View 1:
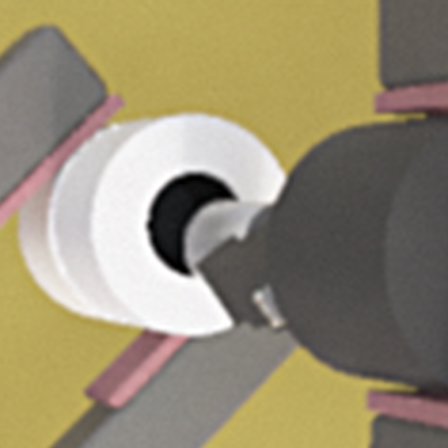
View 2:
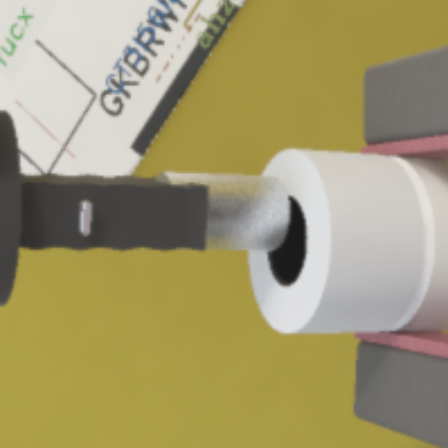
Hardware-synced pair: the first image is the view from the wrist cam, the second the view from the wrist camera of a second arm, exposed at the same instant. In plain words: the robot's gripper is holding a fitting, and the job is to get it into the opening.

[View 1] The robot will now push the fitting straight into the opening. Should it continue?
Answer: No. Move the fitting 2 mm up in the image and 3 mm closer to the camera. Then push it straight in.
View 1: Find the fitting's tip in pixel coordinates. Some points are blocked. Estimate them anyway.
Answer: (224, 246)
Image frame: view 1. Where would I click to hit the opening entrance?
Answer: (195, 224)
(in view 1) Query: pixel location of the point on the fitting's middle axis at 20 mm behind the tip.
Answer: (300, 248)
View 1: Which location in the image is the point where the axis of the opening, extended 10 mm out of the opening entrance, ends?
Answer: (230, 226)
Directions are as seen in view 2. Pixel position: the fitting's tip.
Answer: (274, 213)
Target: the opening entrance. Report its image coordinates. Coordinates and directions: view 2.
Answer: (286, 241)
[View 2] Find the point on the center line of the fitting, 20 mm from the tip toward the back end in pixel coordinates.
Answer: (134, 210)
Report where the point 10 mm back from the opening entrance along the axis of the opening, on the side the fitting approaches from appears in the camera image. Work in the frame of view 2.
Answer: (219, 239)
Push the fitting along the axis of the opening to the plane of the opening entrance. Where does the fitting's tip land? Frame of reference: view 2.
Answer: (285, 213)
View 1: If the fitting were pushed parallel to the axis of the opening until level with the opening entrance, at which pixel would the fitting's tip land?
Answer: (218, 245)
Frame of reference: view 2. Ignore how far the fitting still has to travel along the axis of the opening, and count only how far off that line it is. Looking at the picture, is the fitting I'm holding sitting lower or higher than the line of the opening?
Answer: higher
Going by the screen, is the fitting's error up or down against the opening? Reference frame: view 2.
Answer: The error is up on the screen.
